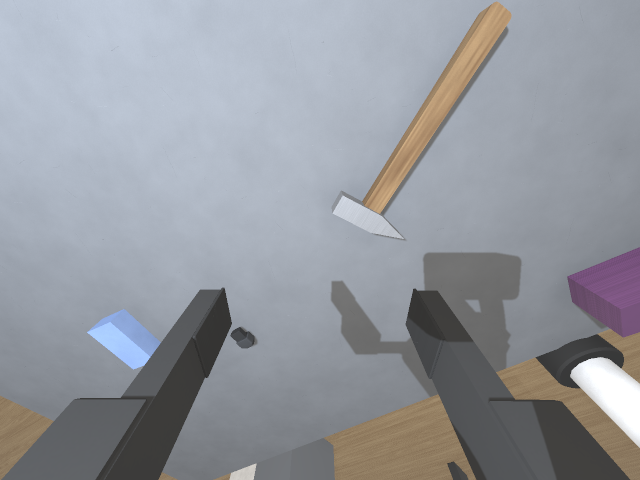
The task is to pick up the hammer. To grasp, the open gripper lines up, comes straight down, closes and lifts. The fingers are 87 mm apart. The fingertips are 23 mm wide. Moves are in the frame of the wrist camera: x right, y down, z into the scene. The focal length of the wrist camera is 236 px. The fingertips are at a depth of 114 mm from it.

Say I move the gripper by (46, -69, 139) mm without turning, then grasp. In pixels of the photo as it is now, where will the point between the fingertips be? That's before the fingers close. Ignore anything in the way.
(362, 206)

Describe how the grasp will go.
It's held firmly, and lifts cleanly.

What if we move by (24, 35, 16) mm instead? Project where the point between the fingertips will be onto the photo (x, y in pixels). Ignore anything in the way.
(362, 362)

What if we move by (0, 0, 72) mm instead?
(319, 280)

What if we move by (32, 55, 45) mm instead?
(366, 369)

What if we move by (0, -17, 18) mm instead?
(319, 267)

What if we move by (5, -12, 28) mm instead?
(326, 272)

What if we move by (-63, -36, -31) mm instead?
(140, 227)

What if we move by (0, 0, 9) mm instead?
(319, 301)

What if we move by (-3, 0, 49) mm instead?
(314, 286)
